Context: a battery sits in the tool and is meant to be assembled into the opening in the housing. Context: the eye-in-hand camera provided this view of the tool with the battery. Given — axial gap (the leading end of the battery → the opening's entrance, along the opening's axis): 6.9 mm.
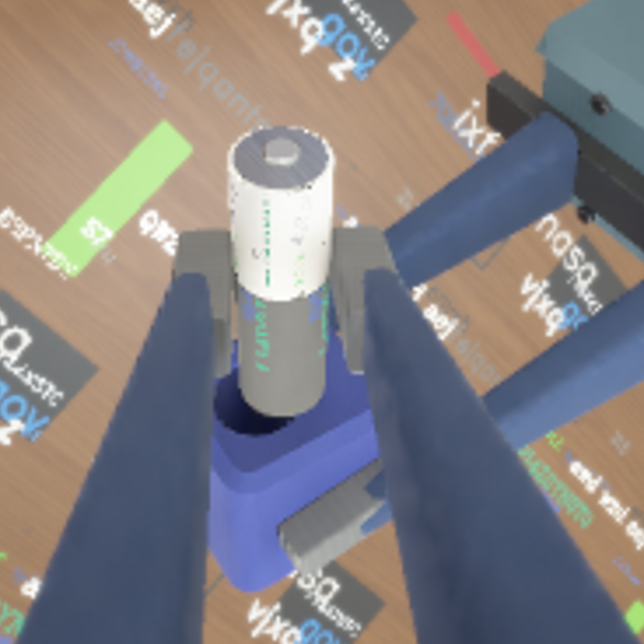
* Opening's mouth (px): (255, 396)
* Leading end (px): (282, 382)
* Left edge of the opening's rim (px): (212, 397)
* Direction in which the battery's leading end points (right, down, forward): [0.00, 0.74, 0.67]
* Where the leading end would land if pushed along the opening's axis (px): (282, 406)
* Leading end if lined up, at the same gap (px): (255, 371)

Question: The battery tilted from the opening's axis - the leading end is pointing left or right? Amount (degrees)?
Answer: 0°

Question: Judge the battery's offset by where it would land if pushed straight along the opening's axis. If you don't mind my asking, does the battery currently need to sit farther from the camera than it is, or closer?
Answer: farther
